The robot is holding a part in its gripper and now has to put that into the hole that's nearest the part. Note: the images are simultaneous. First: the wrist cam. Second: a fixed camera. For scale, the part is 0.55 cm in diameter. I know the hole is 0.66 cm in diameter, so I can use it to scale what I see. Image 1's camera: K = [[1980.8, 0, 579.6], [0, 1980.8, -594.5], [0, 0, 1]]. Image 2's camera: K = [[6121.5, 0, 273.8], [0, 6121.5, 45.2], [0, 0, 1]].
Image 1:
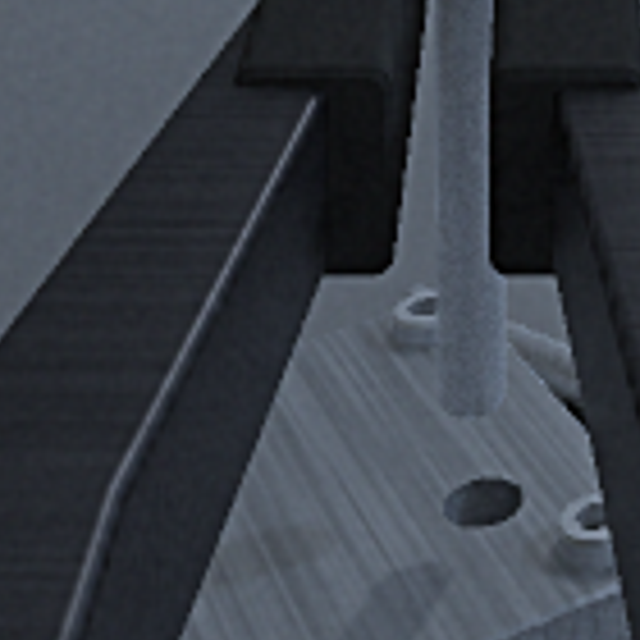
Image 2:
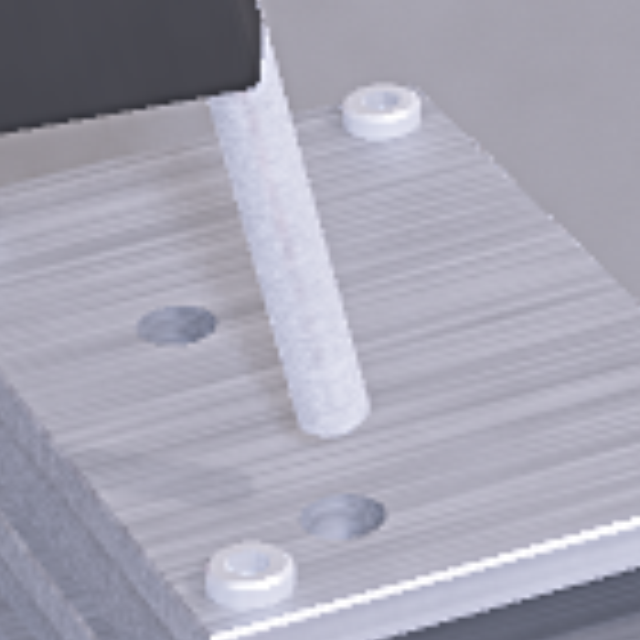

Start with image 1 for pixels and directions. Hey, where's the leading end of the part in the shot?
(470, 402)
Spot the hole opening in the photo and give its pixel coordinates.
(483, 502)
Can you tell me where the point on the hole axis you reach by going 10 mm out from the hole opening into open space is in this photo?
(468, 382)
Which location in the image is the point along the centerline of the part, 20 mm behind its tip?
(470, 179)
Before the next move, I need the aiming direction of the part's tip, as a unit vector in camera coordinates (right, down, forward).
[-0.01, 0.98, 0.21]
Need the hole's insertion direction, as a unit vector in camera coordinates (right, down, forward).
[0.12, 0.99, 0.06]
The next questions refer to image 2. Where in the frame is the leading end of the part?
(336, 421)
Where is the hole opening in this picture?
(343, 516)
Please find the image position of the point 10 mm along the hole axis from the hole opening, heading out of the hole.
(334, 401)
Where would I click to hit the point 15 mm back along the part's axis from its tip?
(291, 261)
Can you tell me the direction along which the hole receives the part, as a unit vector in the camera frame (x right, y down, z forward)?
[0.07, 0.89, 0.44]
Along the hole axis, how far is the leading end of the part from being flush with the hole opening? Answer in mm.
8.3 mm
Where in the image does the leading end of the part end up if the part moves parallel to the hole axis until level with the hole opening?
(343, 516)
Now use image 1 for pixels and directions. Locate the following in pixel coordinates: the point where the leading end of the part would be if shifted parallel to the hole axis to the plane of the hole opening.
(483, 502)
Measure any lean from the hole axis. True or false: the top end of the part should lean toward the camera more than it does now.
False
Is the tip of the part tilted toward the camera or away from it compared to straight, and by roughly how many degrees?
Away from the camera, 10°
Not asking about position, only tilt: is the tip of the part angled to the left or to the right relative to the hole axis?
Left
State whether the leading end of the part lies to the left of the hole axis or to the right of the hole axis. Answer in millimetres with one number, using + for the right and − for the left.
0.0
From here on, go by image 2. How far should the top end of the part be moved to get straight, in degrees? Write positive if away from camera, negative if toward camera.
+7°
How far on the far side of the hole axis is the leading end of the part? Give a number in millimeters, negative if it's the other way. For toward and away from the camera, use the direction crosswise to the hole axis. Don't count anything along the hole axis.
0.0
